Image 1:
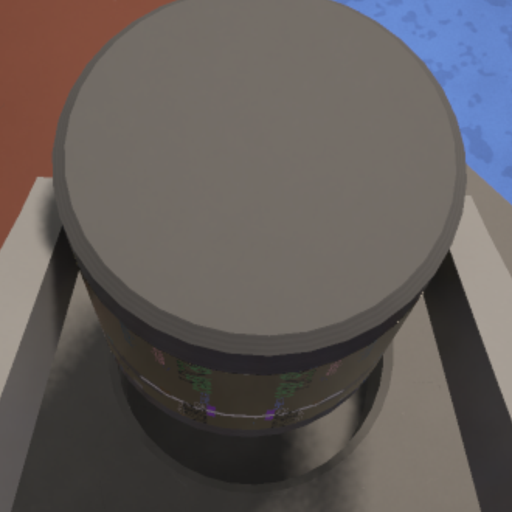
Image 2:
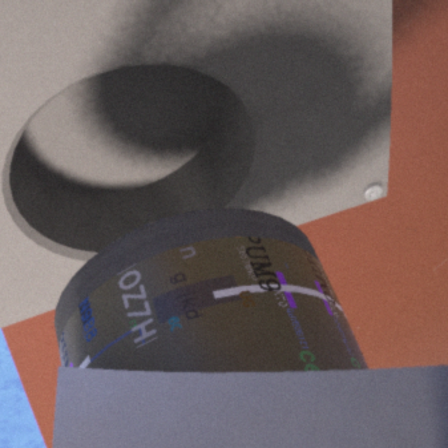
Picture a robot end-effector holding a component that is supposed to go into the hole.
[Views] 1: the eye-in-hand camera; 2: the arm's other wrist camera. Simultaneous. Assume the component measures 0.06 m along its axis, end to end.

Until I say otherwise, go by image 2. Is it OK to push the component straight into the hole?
Yes. It's lined up and straight, so guide it straight in.
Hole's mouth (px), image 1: (251, 340)
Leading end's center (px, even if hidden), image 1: (246, 286)
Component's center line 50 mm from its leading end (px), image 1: (258, 174)
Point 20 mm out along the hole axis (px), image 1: (254, 314)
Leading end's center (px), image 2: (186, 296)
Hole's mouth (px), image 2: (137, 175)
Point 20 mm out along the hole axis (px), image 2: (157, 233)
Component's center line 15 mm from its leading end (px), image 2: (205, 355)
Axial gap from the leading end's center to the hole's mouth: 37.8 mm
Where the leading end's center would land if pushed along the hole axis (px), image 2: (146, 177)
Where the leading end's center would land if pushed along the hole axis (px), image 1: (240, 339)
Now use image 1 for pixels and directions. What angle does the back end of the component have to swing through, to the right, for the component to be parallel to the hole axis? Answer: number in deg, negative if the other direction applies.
0
